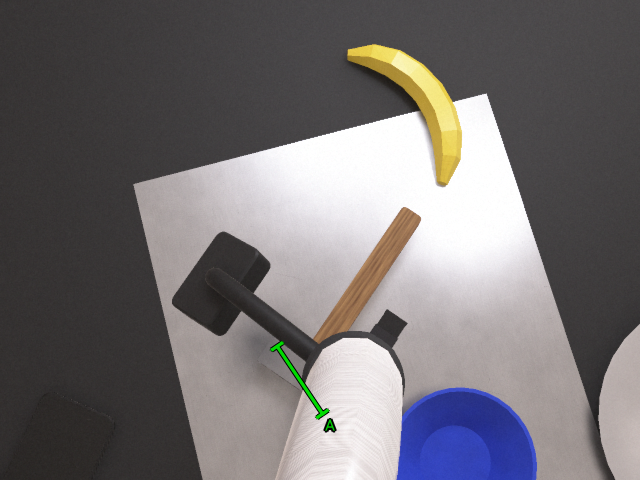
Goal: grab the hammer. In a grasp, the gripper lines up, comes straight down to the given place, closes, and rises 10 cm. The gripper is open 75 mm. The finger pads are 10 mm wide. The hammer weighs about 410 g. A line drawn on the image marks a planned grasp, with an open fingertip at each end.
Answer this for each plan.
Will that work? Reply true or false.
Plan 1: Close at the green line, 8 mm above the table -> false
